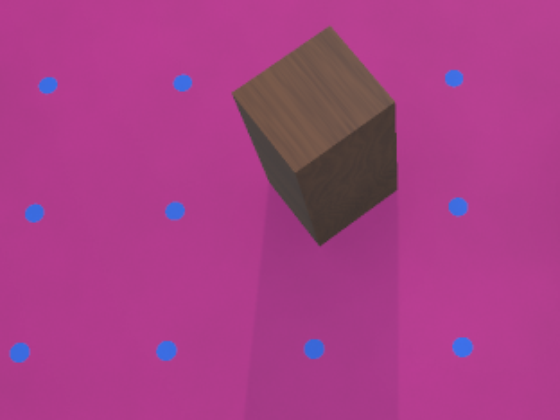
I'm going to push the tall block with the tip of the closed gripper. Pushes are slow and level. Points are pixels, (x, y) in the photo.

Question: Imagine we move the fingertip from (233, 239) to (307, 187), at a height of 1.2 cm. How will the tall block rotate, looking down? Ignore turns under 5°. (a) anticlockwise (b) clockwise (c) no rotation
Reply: c

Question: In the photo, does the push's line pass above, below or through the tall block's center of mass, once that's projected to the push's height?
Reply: Through it

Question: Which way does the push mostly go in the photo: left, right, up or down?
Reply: right
